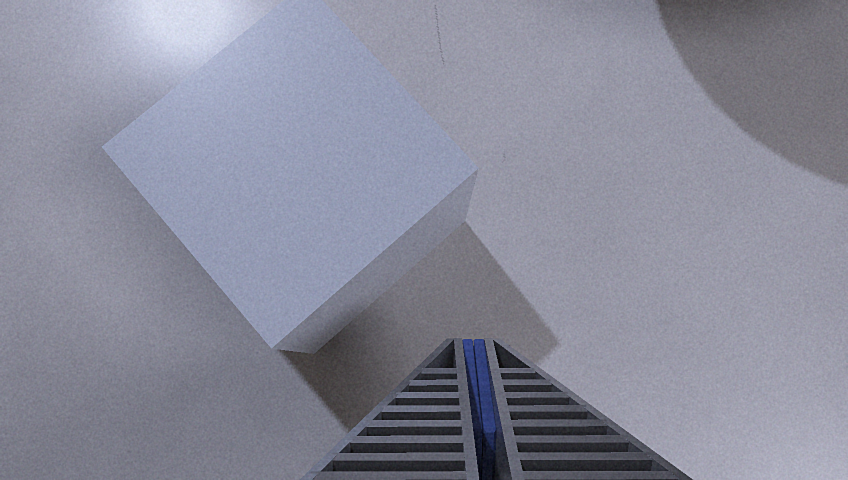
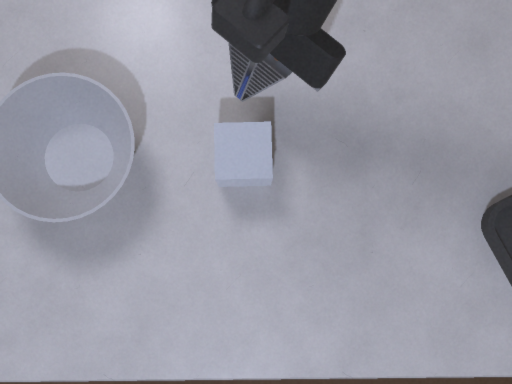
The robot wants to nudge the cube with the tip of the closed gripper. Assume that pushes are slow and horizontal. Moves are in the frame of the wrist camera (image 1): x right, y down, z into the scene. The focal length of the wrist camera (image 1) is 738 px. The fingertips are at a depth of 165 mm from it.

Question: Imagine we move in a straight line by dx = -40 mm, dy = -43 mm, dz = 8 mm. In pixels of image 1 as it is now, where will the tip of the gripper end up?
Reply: (300, 176)

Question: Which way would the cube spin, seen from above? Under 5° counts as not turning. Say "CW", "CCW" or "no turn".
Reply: no turn
